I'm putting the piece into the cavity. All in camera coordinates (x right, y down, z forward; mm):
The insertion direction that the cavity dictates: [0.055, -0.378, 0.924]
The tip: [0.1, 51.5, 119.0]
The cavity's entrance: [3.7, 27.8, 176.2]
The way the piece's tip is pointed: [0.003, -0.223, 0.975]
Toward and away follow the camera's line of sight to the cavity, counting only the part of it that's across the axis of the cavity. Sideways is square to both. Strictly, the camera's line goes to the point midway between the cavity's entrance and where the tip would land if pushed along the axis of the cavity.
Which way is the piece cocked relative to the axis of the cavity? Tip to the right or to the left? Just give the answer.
Left

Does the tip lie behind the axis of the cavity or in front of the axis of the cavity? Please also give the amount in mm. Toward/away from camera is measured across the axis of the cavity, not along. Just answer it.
0.3 mm behind

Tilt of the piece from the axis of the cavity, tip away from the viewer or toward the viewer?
Away
